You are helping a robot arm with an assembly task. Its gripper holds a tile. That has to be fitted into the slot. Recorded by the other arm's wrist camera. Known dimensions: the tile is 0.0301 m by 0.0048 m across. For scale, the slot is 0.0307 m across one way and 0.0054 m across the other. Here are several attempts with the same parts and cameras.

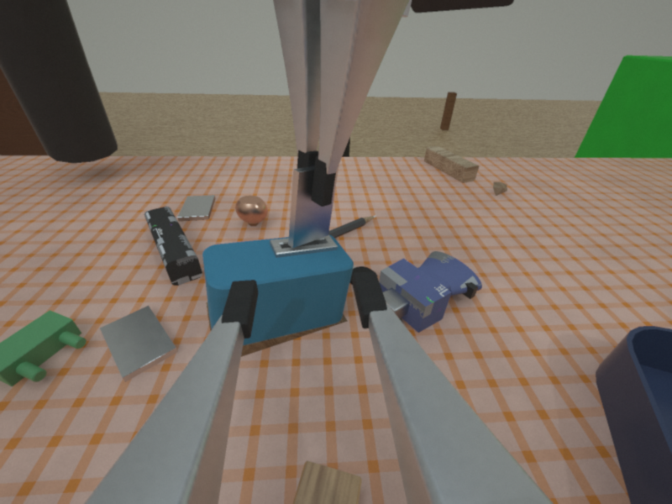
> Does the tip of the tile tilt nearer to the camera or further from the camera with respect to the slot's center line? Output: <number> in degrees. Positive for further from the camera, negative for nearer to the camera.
0.0
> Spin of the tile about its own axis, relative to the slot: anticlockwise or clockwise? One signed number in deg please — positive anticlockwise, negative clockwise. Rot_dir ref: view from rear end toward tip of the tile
19.4
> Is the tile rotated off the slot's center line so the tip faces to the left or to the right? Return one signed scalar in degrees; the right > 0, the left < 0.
0.0
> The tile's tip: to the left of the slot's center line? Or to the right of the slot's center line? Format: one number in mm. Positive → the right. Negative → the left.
2.9
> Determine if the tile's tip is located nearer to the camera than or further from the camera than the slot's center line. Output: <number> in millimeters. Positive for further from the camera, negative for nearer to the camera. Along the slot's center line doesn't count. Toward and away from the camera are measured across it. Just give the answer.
1.5
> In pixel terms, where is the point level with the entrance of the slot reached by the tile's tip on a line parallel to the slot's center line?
[308, 242]

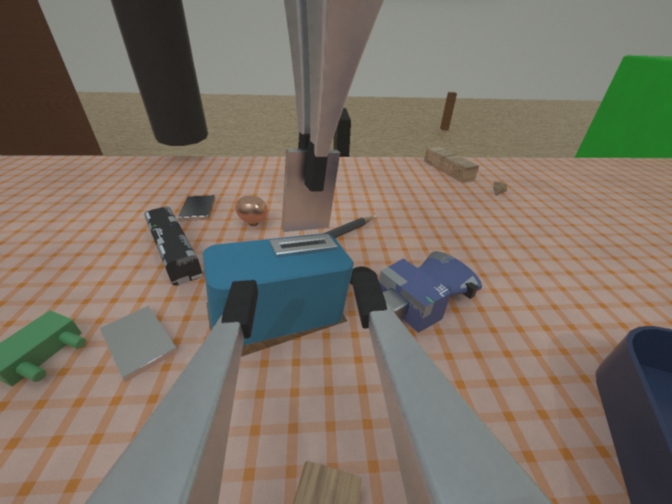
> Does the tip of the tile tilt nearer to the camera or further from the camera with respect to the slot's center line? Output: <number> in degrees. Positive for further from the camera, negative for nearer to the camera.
0.0
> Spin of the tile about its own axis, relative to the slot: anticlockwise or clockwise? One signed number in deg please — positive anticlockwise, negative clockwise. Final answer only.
0.0
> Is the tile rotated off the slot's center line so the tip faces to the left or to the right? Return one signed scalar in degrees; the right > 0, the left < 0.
0.0
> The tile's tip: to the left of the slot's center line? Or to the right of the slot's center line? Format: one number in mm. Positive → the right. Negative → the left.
0.0
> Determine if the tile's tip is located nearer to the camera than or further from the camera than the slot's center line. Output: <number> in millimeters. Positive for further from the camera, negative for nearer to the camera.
0.0
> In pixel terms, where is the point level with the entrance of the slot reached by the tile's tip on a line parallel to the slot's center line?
[304, 242]

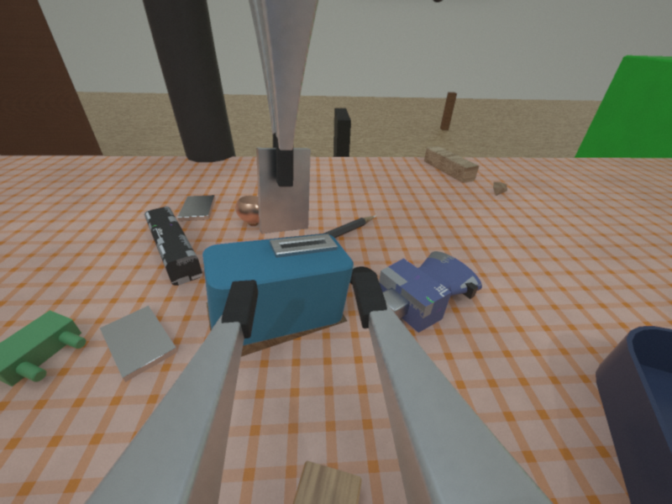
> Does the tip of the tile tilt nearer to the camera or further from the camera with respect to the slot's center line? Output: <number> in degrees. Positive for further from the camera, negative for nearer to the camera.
-8.9
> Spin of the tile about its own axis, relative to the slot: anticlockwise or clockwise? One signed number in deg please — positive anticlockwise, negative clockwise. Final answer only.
1.5
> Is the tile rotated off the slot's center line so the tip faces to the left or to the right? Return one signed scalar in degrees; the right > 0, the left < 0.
3.9
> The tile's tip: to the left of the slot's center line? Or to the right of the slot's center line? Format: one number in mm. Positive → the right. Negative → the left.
-13.0
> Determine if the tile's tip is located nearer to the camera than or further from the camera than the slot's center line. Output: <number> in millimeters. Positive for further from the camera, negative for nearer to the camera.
-1.5
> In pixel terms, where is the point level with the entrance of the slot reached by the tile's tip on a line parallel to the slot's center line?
[283, 242]
